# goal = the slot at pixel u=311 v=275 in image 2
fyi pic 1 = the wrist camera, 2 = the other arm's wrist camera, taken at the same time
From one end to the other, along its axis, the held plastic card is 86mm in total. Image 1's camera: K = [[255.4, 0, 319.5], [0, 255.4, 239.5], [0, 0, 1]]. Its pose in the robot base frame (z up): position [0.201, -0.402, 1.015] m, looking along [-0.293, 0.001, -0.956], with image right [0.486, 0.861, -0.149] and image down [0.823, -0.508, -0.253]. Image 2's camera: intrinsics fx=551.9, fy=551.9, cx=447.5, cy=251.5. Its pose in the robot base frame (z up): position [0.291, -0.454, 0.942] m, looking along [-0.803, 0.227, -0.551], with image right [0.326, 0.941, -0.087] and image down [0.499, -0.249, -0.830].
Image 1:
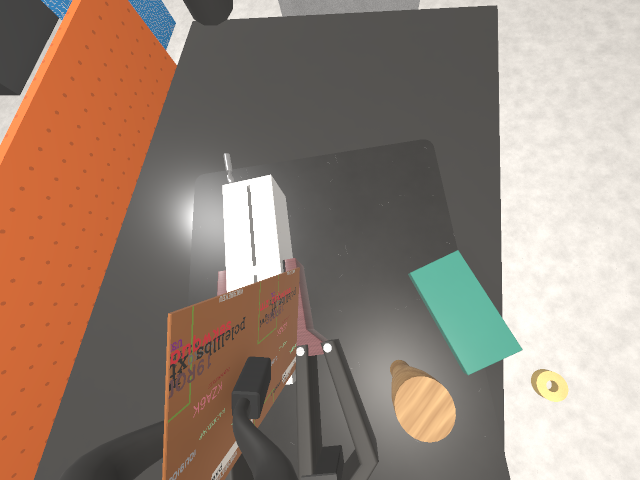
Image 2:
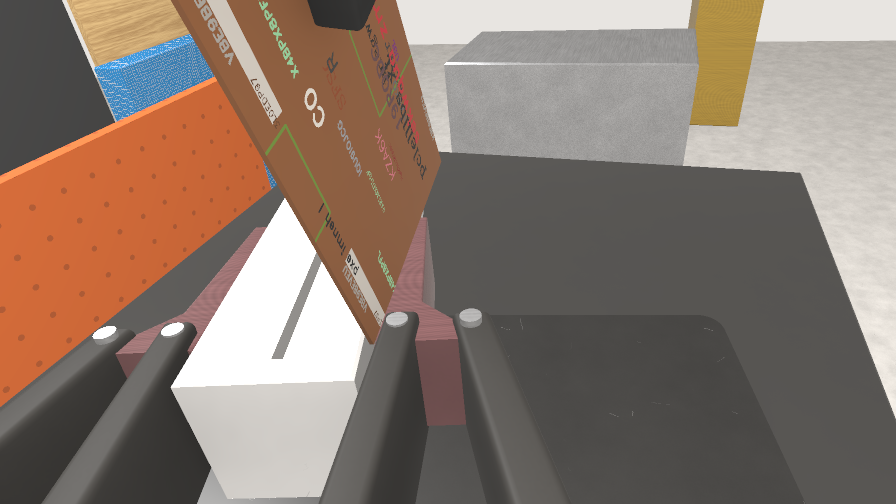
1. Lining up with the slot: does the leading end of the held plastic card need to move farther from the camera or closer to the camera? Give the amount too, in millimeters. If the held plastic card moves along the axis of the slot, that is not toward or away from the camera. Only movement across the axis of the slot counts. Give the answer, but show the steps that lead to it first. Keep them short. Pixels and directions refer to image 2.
Image 2: tip at (410, 241), slot at (311, 275)
Image 1: tip at (297, 318), slot at (258, 322)
Let g be the gap along the axis, d the offset away from image 2's camera, and s the offset to the right in image 2
s ≈ 23.4 mm
In image 2 it looks 1.7 mm out along the axis: 0.84 g + 0.54 d - 0.06 s = 1.7
In image 1 it looks -0.1 mm across the axis (down is positive): -0.95 d - 0.31 s = -0.1
Solving: g = 8.5 mm, d = -7.5 mm
Final answer: 7.5 mm farther
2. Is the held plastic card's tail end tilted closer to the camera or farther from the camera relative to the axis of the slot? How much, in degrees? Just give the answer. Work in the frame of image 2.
12 degrees closer
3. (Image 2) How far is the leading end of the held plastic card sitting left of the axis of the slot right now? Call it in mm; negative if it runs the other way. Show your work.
Tip at (410, 241), slot at (311, 275)
Gap along the axis ≈ 8.3 mm
Pushed straight in, it lands at (415, 271)
Its miss has a component of 102.2 px right
Scale that way ≈ 4.36 px/mm
Offset = 102.2 / 4.36 = 23.4 mm
Final answer: -23.4
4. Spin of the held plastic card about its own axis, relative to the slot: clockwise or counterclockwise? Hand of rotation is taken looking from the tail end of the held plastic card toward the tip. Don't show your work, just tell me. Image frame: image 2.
clockwise
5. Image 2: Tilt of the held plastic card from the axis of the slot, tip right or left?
right
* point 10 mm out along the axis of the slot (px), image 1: (251, 323)
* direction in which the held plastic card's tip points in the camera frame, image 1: [0.22, 0.00, 0.97]
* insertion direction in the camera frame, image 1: [0.15, 0.26, 0.95]
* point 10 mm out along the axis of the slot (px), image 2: (301, 239)
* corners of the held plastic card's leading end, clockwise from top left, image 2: (436, 165), (440, 165), (376, 339), (372, 338)
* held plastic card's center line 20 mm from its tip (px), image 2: (384, 172)
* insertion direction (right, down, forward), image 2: [0.09, 0.84, 0.54]
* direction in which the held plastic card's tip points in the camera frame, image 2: [0.21, 0.66, 0.72]
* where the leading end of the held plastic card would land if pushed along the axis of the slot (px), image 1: (300, 317)
